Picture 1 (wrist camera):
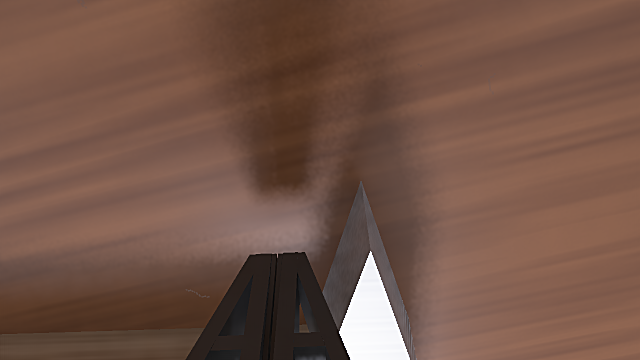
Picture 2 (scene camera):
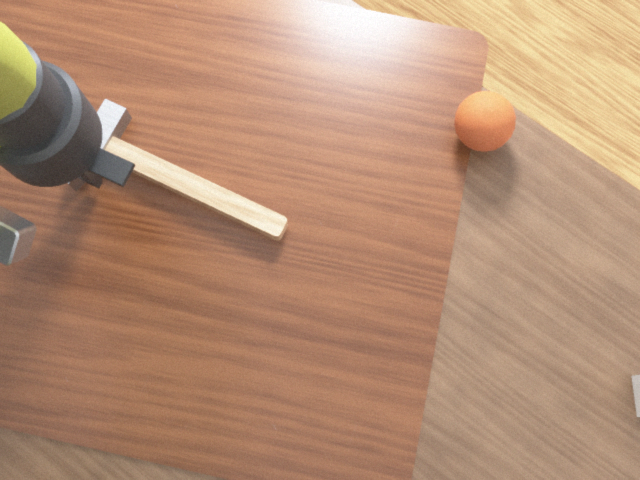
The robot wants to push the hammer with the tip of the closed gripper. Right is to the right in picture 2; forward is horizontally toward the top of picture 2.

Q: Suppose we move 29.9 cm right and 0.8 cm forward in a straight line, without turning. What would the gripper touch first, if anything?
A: The hammer
